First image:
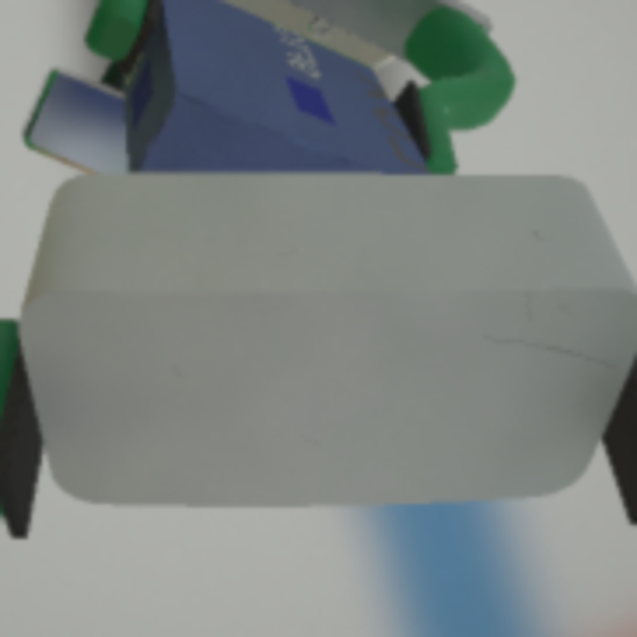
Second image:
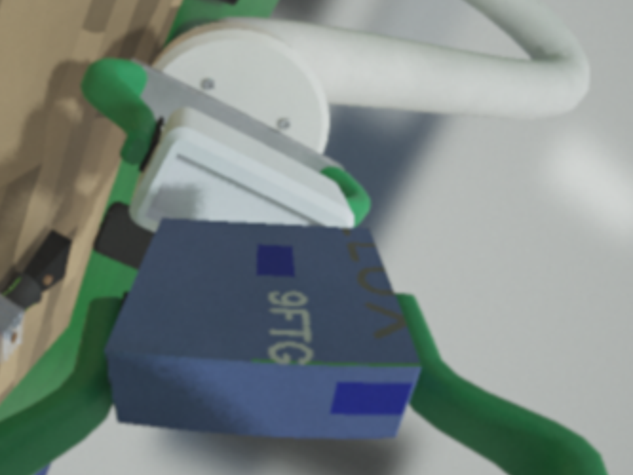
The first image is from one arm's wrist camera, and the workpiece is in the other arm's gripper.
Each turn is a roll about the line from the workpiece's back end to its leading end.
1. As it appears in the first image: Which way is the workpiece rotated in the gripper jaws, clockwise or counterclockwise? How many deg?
0 degrees

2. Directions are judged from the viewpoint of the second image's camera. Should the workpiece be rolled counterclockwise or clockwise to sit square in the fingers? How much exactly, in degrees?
0 degrees
